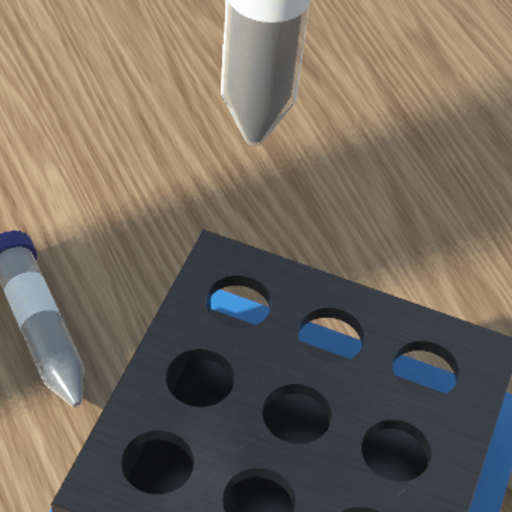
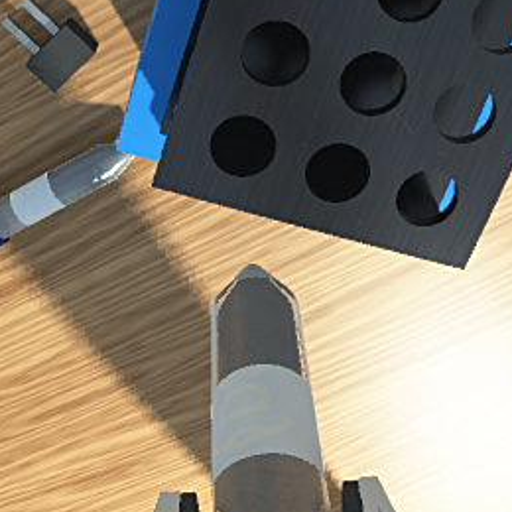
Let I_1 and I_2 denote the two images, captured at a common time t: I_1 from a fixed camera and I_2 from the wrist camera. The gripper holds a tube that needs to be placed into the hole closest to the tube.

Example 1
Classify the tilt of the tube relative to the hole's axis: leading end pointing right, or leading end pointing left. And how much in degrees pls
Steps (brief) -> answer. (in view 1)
Leading end at (254,139)
30 mm back along its center line: (264,37)
If it were straight, that would be at (264,37)
The difference has a component of 0.0 px left
At about 4.83 px/mm, that's 0.0 / 4.83 = 0.0 mm
Its back end leans asin(0.0 / 30) = 0° that way
Answer: 0 deg
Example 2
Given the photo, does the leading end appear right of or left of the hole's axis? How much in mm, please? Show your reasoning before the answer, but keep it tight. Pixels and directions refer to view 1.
Leading end at (254,139), hole at (238,301)
Gap along the axis ≈ 62.7 mm
Pushed straight in, it lands at (238,301)
Its miss has a component of 0.2 px left
Scale that way ≈ 3.67 px/mm
Offset = 0.2 / 3.67 = 0.1 mm
Answer: left, 0.1 mm
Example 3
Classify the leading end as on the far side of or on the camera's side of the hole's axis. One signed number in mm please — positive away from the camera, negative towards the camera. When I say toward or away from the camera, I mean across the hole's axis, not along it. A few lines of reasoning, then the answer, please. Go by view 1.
View 1: leading end at (254,139), hole at (238,301)
View 2: leading end at (252,272), hole at (243,146)
Let g be the gap along the axis, d the offset away from view 1's camera, and s the offset to the right in view 1
s ≈ -0.1 mm
In view 1 it looks 37.1 mm out along the axis: 0.59 g + 0.8 d = 37.1
In view 2 it looks 0.2 mm across the axis (right is positive): -1.0 d + 0.07 s = 0.2
Solving: g = 63.2 mm, d = -0.2 mm
Answer: -0.2
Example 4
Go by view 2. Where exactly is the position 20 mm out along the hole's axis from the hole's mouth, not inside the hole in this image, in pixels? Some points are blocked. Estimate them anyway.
(245,179)
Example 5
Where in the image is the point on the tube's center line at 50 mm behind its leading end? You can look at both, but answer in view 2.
(265,440)
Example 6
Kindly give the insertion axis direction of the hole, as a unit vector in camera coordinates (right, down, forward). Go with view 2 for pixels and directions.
[-0.07, -0.42, 0.90]
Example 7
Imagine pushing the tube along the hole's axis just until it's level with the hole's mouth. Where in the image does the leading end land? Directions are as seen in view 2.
(243,146)
